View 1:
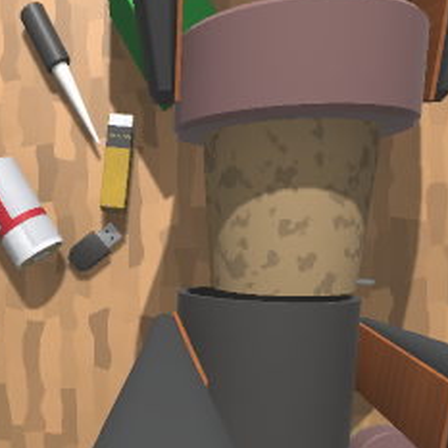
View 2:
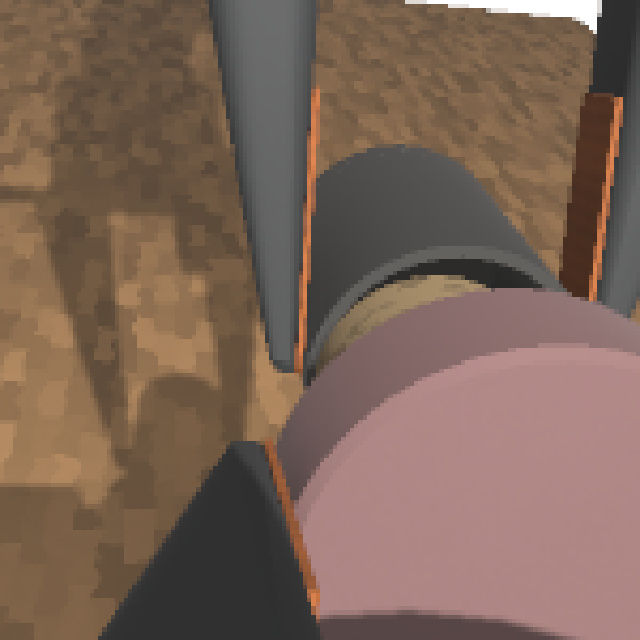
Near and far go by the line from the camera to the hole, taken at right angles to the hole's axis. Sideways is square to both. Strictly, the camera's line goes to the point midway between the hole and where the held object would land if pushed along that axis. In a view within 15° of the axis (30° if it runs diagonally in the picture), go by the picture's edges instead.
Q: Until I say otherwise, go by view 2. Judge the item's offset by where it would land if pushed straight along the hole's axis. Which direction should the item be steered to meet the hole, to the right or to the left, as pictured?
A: It should be steered to the right.

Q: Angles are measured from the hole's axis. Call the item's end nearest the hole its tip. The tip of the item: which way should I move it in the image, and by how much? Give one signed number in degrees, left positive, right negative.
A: -2°

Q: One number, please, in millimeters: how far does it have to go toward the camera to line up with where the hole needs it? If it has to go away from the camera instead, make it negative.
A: -1.5 mm

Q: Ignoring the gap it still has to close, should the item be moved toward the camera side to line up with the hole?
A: No
